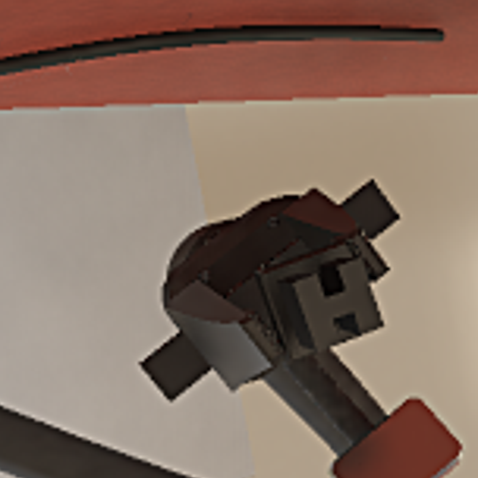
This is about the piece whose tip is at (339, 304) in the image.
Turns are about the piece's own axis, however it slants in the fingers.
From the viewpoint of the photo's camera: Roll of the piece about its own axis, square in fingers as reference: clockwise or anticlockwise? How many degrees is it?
18° clockwise

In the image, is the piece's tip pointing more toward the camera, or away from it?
toward

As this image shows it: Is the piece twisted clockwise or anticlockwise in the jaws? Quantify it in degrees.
18° clockwise
